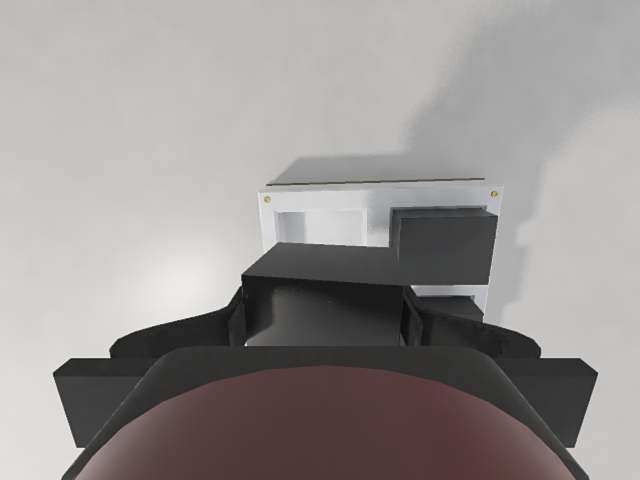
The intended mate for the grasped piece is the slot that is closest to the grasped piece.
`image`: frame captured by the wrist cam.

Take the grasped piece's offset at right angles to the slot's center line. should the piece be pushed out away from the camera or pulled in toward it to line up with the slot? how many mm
pulled in toward the camera, 1.9 mm
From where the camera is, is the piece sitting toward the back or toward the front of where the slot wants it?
back
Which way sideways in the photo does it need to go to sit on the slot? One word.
left
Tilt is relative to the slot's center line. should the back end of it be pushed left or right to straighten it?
right
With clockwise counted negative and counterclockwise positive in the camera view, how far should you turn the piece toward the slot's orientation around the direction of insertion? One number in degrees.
+2°
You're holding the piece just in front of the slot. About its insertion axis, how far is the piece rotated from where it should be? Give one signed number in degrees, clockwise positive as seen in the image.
+2°
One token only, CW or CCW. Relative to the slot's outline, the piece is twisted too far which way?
CW
